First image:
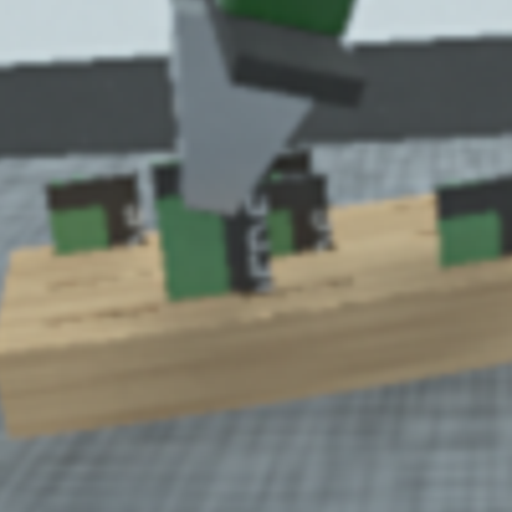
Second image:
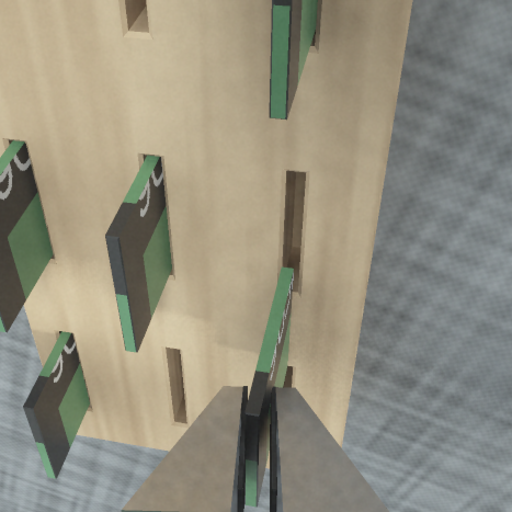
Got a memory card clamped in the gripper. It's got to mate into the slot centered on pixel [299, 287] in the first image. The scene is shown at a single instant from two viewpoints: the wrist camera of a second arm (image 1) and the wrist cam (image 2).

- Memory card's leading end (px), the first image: (220, 294)
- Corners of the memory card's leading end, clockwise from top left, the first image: (166, 299), (272, 286), (273, 289), (166, 303)
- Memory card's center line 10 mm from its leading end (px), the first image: (215, 252)
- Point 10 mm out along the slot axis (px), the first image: (294, 245)
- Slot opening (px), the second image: (292, 238)
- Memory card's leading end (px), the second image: (285, 317)
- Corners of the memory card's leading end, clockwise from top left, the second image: (281, 266), (294, 267), (288, 363), (277, 361)
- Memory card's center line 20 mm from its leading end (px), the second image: (265, 403)
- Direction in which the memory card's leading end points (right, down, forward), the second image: [0.21, -0.70, 0.69]
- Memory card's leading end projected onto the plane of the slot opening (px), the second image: (285, 314)
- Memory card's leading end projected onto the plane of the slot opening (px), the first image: (220, 298)
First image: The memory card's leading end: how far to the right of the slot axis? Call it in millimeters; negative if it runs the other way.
-17.7
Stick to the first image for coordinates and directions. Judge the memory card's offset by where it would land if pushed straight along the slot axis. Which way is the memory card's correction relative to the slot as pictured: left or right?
Right
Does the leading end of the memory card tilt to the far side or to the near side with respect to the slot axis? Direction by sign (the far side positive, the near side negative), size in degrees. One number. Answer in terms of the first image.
0
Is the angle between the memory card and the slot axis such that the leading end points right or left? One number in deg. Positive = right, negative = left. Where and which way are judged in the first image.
-1
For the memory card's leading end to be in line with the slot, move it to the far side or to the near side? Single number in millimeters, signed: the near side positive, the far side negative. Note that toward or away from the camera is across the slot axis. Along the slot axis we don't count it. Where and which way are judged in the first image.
-1.0
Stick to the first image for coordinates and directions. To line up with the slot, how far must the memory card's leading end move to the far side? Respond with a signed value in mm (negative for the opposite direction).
1.0
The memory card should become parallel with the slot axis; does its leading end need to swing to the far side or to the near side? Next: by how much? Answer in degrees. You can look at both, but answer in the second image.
1° to the near side
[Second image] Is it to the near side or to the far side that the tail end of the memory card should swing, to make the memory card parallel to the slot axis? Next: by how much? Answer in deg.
1° to the far side
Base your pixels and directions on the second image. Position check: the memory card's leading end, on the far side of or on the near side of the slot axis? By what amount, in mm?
17.6 mm to the far side
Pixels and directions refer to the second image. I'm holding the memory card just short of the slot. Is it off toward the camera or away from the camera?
It's off away from the camera.
